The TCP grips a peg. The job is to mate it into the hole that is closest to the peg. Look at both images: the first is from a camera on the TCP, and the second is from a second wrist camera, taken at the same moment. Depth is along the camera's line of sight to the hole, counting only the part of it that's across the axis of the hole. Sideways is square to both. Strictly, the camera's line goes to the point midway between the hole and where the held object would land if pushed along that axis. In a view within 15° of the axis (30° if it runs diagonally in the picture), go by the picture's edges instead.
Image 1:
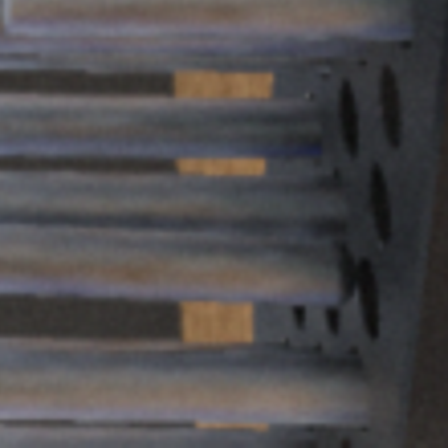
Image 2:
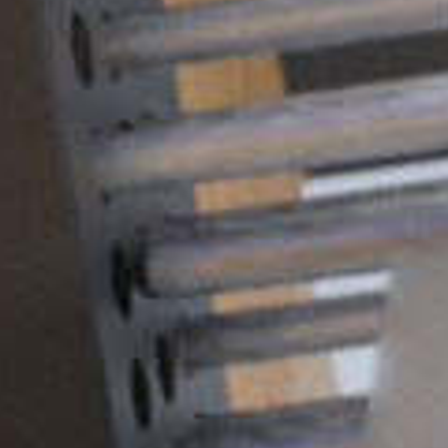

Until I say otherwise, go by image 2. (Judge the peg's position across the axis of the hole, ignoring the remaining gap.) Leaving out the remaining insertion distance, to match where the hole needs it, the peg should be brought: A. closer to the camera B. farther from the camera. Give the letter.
A
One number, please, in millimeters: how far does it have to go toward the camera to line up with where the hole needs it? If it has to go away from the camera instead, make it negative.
+3 mm
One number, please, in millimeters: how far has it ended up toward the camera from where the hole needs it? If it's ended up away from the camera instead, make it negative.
-3 mm
